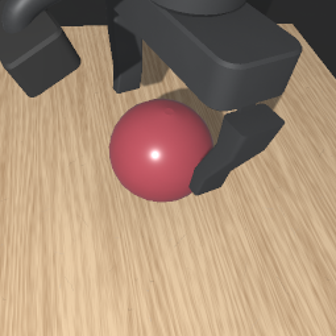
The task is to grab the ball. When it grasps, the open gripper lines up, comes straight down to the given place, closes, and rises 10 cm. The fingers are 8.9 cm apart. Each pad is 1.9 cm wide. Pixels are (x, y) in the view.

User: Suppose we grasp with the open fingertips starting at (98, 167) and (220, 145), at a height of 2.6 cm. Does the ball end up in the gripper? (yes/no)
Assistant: yes
